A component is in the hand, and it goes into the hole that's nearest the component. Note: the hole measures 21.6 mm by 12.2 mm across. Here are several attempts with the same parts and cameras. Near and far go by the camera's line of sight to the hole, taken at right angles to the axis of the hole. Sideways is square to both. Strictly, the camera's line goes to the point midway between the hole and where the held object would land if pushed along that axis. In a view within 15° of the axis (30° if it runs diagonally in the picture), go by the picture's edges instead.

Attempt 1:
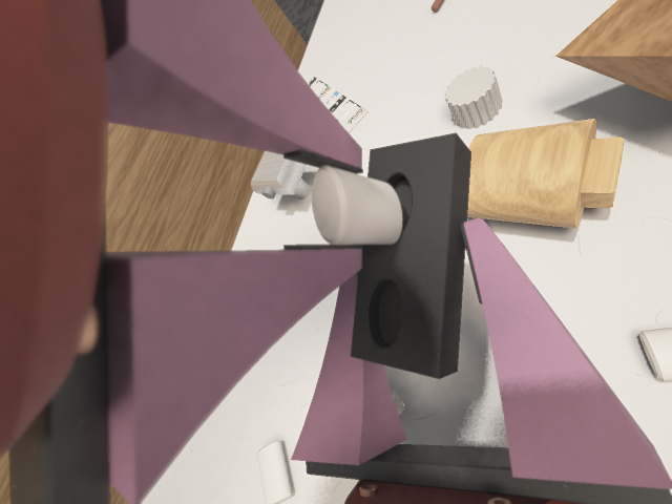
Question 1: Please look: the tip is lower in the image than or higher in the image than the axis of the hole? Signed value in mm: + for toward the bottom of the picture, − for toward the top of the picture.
3.1

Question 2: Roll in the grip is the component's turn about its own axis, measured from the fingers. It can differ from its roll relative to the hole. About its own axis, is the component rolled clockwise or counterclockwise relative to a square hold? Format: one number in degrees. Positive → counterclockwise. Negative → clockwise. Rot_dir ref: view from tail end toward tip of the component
12
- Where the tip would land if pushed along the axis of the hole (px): (390, 214)
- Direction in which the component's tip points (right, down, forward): [0.60, -0.02, 0.80]

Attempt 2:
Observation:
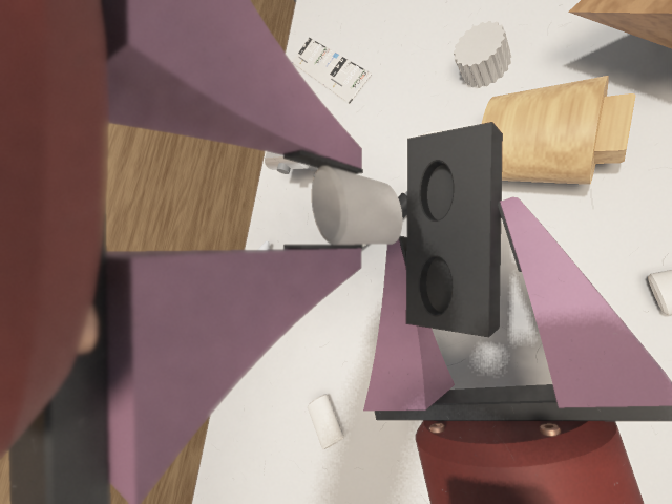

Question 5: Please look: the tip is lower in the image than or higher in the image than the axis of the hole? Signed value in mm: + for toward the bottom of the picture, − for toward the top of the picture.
11.0

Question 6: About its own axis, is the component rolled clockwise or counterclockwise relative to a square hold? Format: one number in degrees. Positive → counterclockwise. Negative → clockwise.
13
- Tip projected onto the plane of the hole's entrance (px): (417, 217)
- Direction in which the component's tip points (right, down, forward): [0.60, -0.02, 0.80]

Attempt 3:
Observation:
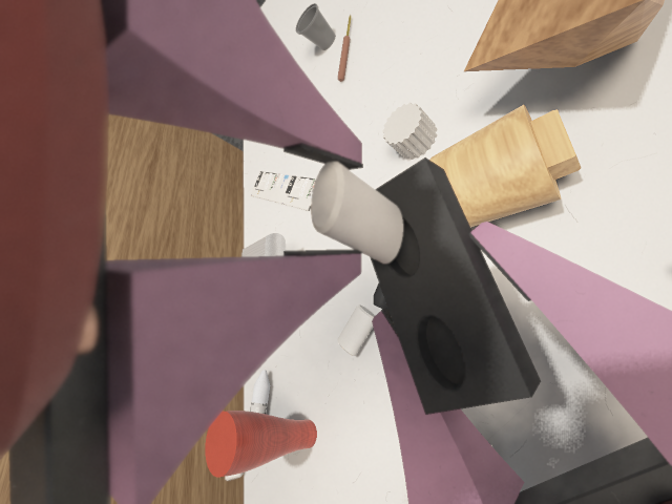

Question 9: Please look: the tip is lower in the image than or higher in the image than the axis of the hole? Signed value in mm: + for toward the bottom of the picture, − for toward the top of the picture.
-2.9

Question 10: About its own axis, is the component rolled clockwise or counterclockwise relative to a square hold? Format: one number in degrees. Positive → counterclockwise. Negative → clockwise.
8
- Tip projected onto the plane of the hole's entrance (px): (392, 234)
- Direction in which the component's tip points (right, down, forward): [0.63, 0.27, 0.73]

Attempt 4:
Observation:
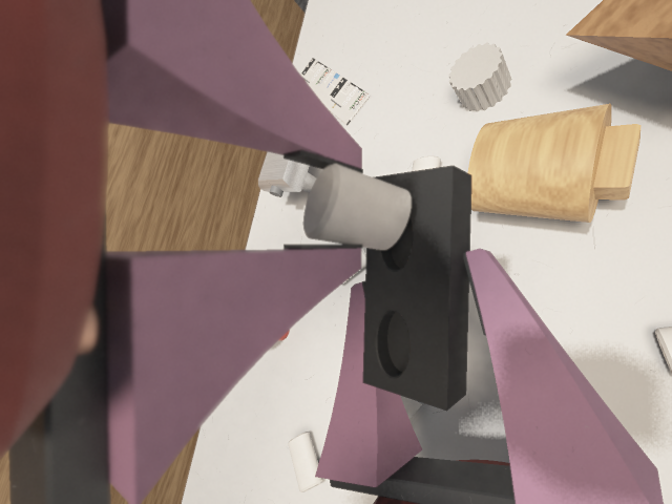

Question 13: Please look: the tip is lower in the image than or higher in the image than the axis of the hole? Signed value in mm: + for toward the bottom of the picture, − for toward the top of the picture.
-5.4

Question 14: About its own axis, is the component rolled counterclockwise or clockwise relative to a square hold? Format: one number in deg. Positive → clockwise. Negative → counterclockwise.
25
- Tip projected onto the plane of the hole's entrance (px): (400, 221)
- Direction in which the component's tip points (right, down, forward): [0.73, 0.09, 0.68]
